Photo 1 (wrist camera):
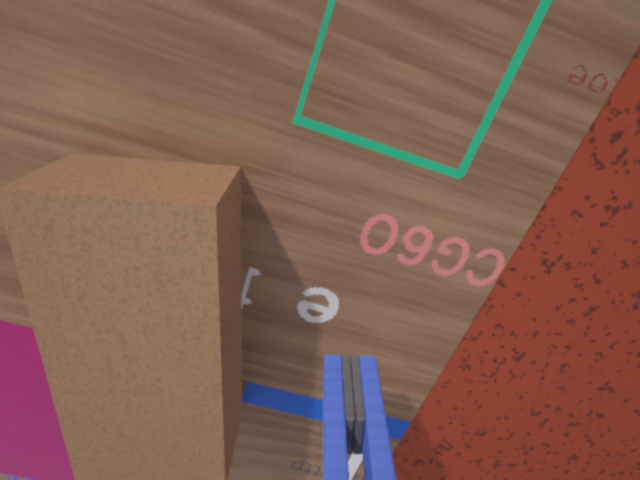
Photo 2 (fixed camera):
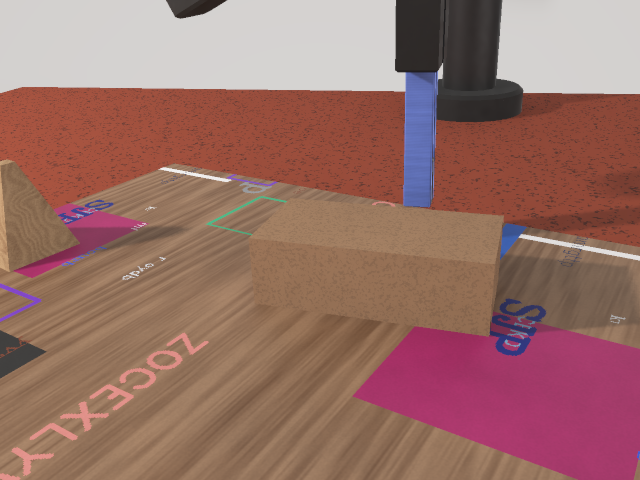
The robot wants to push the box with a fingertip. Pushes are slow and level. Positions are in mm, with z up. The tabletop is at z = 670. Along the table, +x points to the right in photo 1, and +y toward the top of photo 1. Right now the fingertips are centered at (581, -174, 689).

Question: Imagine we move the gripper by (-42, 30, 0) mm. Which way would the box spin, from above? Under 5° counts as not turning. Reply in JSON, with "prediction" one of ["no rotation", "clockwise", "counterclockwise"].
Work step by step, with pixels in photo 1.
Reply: The push goes from (348, 371) to (183, 280).
In photo 1, it goes mostly left.
The center of mass is at (153, 332). Projected to the push's height, it's at (147, 342).
The push's line passes above the center of mass.
Pushing left, above the center of mass, turns it counterclockwise.
Answer: {"prediction": "counterclockwise"}

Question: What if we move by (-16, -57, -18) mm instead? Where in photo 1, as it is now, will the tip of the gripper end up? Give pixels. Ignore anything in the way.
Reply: (299, 451)

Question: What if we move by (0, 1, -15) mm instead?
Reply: (346, 333)

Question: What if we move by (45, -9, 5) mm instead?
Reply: (511, 408)

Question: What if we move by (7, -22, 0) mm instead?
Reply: (370, 427)
